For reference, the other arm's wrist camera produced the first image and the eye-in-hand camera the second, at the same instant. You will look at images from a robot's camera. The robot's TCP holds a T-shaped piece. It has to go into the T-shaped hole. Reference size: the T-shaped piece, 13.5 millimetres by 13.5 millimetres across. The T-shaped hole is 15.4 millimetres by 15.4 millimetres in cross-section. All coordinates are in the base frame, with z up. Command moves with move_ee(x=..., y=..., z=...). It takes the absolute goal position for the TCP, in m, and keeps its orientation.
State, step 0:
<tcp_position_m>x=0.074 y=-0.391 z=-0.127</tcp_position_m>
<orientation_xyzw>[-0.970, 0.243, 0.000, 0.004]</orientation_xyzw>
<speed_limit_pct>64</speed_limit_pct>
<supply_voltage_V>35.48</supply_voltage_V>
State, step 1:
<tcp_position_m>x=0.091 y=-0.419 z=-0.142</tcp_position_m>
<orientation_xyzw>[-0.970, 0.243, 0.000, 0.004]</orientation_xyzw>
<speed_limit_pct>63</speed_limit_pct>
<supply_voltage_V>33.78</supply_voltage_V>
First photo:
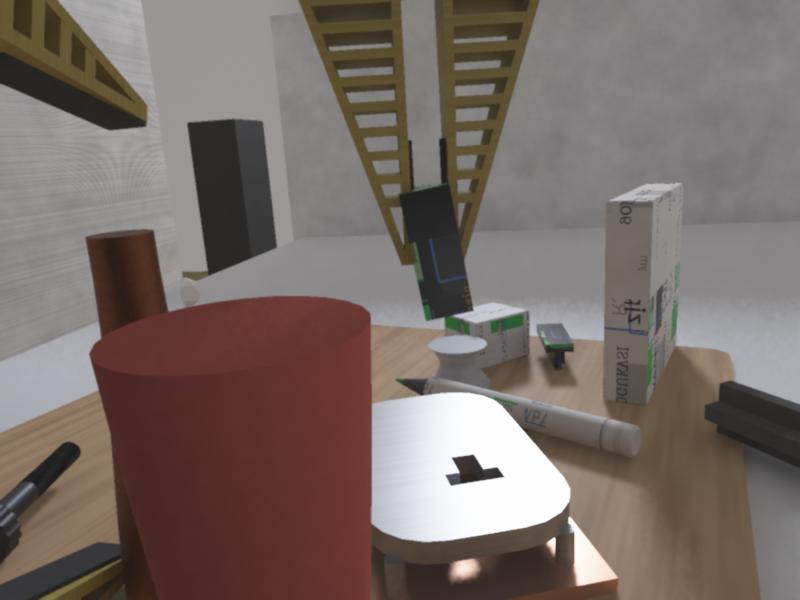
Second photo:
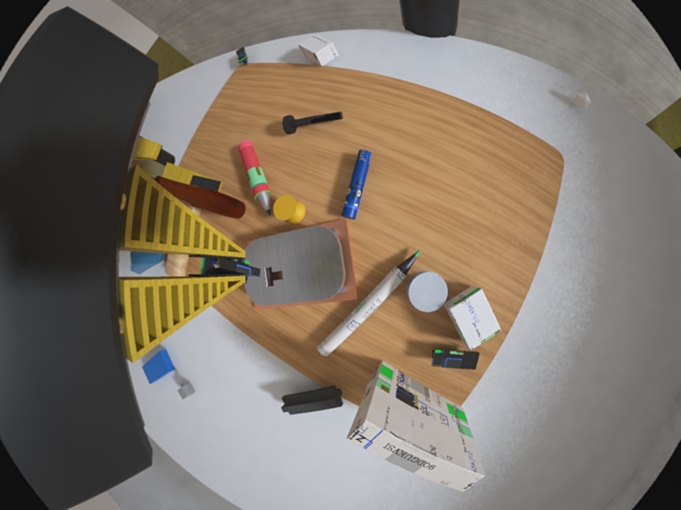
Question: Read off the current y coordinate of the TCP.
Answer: -0.419 m
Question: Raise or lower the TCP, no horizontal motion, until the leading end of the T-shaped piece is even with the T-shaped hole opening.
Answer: move_ee(x=0.091, y=-0.419, z=-0.187)
